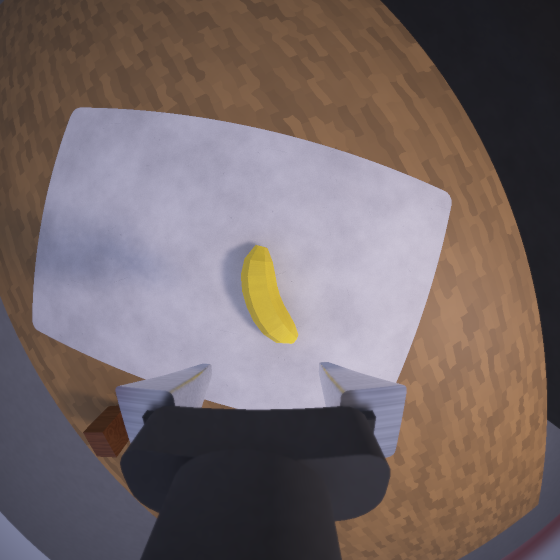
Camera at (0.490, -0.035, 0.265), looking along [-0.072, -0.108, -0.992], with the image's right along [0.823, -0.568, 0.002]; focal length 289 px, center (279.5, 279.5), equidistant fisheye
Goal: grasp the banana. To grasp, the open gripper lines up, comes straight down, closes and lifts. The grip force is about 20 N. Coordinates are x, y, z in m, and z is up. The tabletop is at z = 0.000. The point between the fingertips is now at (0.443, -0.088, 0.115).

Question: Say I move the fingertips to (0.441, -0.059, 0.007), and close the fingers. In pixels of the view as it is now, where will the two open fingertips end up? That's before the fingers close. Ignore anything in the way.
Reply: (217, 296) and (283, 294)

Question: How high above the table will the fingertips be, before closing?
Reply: 0.007 m

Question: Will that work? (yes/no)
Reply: yes

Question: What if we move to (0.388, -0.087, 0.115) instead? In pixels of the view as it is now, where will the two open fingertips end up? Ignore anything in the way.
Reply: (147, 405) and (238, 411)

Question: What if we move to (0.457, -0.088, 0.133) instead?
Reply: (224, 371) and (345, 368)

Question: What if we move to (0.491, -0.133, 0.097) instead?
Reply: (320, 371) and (408, 364)

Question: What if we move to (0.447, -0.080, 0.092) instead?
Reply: (215, 341) and (311, 339)

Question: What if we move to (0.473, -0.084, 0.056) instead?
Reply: (256, 310) and (338, 308)

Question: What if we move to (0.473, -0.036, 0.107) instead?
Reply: (201, 263) and (311, 259)

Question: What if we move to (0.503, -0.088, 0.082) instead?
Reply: (295, 300) and (385, 297)

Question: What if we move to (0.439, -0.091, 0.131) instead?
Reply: (203, 389) and (319, 388)
